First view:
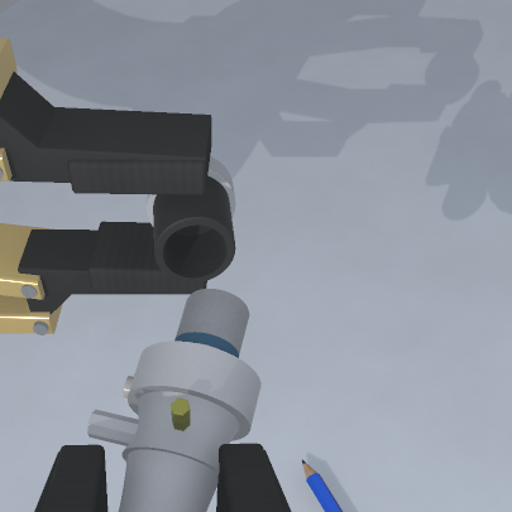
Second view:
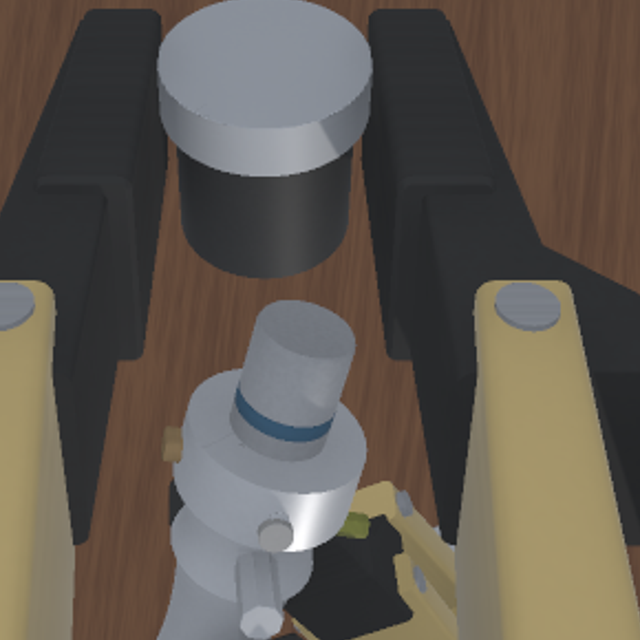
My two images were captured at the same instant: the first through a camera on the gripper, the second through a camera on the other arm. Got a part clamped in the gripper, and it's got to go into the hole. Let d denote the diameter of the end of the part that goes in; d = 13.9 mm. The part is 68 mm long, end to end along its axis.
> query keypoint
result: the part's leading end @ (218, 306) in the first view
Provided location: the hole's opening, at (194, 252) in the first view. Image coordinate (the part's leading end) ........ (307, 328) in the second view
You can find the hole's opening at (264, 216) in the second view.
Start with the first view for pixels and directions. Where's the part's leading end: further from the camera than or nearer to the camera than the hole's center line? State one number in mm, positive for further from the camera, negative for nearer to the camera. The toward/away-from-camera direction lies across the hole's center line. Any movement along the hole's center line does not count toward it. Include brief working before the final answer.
The first view: tip at (218, 306), hole at (194, 252)
The second view: tip at (307, 328), hole at (264, 216)
Let g be the gap along the axis, d the offset away from the first view's camera, and s the offset to the right in the first view
s ≈ 4.2 mm
In the first view it looks 11.7 mm out along the axis: 0.63 g + 0.77 d - 0.02 s = 11.7
In the second view it looks 5.8 mm across the axis (right is positive): -1.0 d + 0.07 s = 5.8
Solving: g = 25.4 mm, d = -5.5 mm
=> -5.5
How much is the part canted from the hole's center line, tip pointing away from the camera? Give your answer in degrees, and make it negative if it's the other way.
-13
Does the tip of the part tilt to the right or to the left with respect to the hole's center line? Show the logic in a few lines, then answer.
Tip at (218, 306)
30 mm back along its center line: (183, 432)
If it were straight, that would be at (229, 418)
The difference has a component of 48.3 px to the left
At about 5.13 px/mm, that's 48.3 / 5.13 = 9.4 mm
Its rear end leans asin(9.4 / 30) = 18° that way, so its tip points to the right
=> right
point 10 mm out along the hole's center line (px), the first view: (197, 280)
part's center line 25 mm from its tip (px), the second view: (263, 475)
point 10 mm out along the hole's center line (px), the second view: (264, 273)
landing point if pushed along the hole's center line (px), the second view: (312, 194)
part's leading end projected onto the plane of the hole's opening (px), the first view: (210, 231)
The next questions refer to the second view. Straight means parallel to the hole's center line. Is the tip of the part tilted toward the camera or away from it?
away
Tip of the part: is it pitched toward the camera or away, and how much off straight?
Away, 18°
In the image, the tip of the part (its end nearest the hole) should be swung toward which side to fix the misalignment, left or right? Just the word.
left
